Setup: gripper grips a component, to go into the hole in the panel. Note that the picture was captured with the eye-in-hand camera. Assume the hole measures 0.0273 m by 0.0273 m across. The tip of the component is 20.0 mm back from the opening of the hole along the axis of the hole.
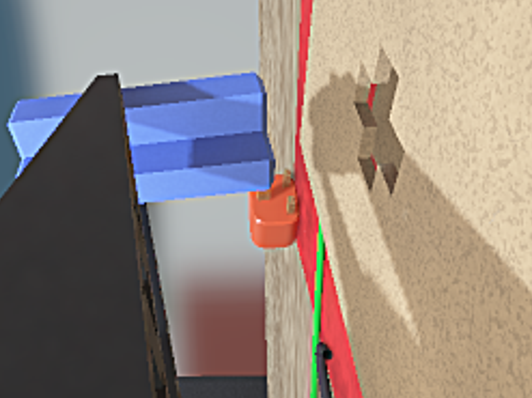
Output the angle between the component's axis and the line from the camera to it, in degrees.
82°

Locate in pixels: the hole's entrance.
[375, 123]

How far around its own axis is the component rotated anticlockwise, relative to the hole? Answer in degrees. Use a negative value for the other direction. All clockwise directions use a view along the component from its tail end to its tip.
2

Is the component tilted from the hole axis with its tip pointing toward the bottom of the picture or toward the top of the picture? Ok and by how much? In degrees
Up, 3°

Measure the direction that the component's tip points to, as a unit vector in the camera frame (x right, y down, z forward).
[0.99, -0.11, -0.07]

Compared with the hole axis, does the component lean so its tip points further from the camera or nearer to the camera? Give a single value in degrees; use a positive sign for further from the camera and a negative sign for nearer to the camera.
2

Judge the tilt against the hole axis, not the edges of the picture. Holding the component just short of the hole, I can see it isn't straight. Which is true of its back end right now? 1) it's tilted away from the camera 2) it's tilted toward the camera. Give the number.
2

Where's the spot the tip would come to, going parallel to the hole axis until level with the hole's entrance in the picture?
[370, 127]

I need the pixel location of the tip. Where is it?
[264, 133]

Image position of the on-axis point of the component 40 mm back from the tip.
[65, 156]
